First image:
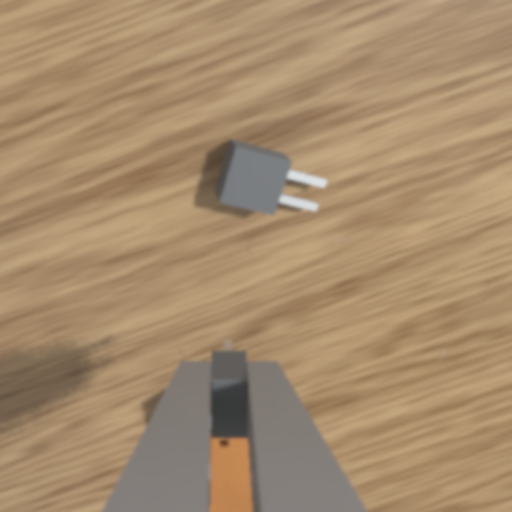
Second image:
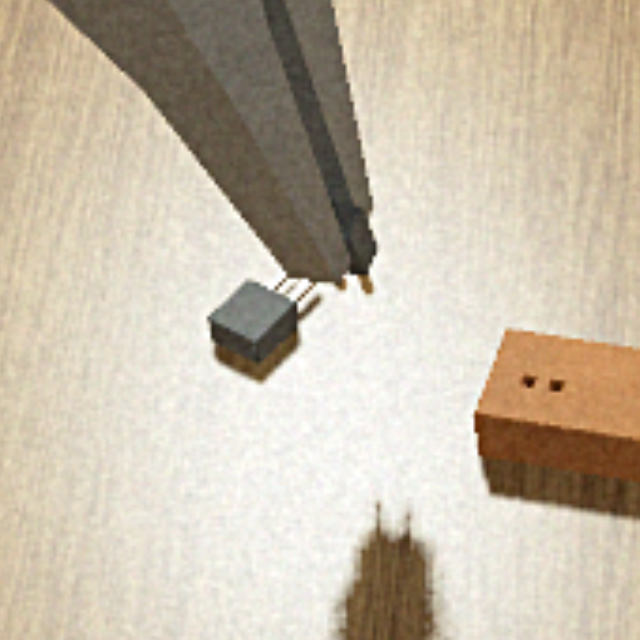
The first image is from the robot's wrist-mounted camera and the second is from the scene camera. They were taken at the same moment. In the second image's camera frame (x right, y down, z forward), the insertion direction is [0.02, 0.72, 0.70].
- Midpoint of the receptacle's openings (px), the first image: (223, 435)
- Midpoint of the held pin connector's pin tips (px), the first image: (227, 355)
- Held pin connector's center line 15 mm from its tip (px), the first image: (228, 392)
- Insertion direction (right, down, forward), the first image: [-0.17, -0.55, 0.82]
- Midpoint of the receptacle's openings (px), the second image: (542, 383)
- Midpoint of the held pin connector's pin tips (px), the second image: (356, 290)
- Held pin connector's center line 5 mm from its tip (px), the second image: (349, 273)
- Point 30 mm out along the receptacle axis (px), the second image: (531, 261)
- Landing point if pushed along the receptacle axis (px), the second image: (366, 357)
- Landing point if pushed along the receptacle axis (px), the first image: (212, 316)
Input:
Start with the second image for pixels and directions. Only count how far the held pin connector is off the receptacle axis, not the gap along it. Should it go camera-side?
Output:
Yes.
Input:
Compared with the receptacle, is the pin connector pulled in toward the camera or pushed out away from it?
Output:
Pushed out
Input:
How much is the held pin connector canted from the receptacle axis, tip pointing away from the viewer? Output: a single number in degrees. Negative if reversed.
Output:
+7
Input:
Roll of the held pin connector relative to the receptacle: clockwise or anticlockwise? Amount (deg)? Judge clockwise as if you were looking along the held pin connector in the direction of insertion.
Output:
4° clockwise
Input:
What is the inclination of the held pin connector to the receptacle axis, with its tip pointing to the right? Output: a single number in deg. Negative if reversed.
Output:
+9
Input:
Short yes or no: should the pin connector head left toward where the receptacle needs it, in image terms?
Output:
No
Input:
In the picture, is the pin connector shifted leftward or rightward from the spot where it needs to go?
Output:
It's shifted leftward.
